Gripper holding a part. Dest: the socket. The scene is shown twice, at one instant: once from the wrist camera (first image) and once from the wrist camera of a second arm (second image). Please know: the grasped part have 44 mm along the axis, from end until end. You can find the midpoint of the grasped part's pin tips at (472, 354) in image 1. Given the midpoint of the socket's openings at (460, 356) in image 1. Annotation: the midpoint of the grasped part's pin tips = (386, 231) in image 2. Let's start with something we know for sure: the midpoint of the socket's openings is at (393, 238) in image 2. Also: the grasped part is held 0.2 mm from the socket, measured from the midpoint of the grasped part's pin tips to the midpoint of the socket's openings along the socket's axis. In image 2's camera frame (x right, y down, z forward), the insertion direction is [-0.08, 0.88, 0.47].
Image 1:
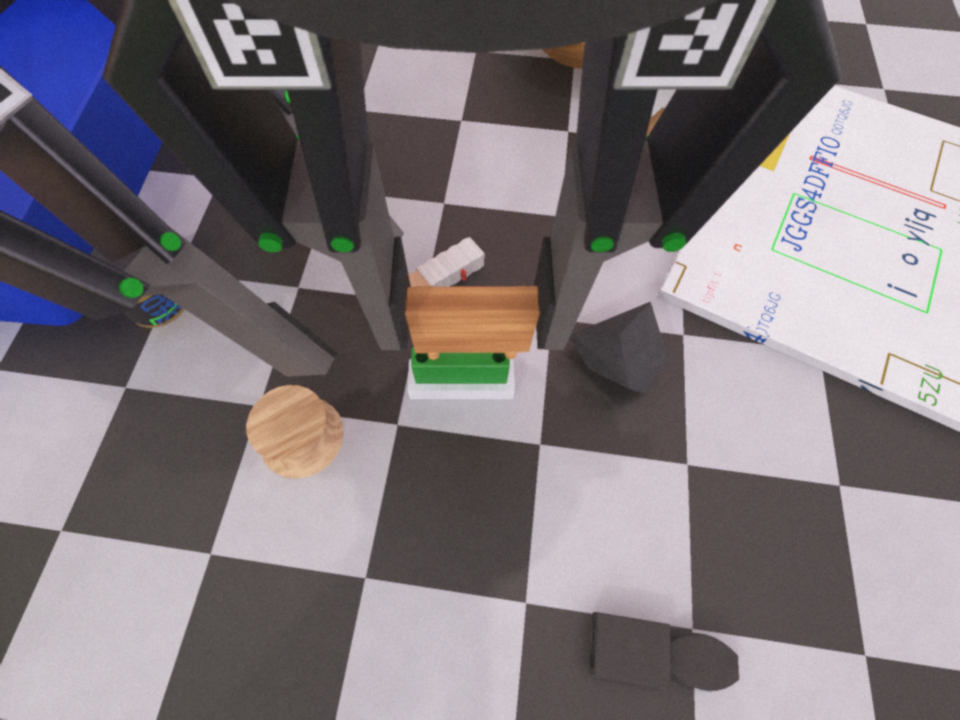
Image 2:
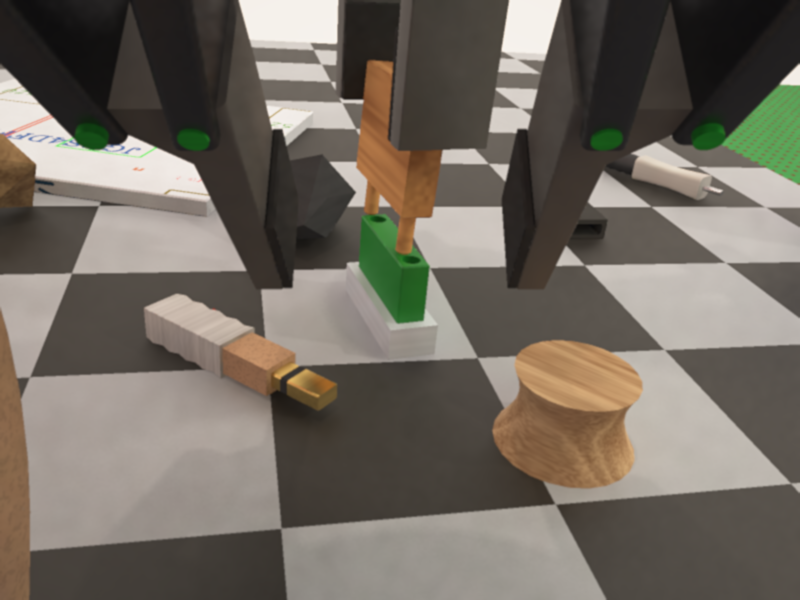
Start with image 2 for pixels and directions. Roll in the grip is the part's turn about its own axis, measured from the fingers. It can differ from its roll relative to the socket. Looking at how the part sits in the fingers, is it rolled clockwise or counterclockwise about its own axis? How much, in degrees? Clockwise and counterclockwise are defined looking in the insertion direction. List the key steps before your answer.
Across its leading end, its midline runs from (379, 231) to (392, 231)
Square in the fingers, that would run from (379, 231) to (392, 231)
So it's rolled about 0°
Final answer: 0°
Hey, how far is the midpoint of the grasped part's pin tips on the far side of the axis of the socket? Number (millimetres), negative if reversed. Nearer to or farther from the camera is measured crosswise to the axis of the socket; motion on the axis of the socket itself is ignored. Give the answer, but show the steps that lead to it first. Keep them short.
Image 2: leading end at (386, 231), socket at (393, 238)
Image 1: leading end at (472, 354), socket at (460, 356)
Let g be the gap along the axis, d the offset away from image 2's camera, and s the offset to the right in image 2
s ≈ -2.3 mm
In image 2 it looks 1.7 mm out along the axis: 0.92 g + 0.39 d = 1.7
In image 1 it looks 4.5 mm across the axis (right is positive): 0.92 d - 0.4 s = 4.5
Solving: g = 0.2 mm, d = 3.9 mm
Final answer: 3.9
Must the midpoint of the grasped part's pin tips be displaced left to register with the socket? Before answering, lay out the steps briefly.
Leading end at (386, 231), socket at (393, 238)
Gap along the axis ≈ 0.2 mm
Pushed straight in, it lands at (385, 232)
Its miss has a component of 8.2 px left
Scale that way ≈ 3.49 px/mm
Offset = 8.2 / 3.49 = 2.3 mm
Final answer: No
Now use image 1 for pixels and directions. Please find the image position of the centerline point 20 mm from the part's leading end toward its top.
(472, 332)
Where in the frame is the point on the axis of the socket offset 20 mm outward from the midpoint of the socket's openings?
(459, 331)
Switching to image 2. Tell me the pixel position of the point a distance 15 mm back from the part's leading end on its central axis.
(392, 182)
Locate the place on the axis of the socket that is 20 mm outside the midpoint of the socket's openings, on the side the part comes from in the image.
(399, 170)
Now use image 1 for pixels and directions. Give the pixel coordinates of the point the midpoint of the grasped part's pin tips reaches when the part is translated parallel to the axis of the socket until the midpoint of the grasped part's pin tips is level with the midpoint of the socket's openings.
(472, 354)
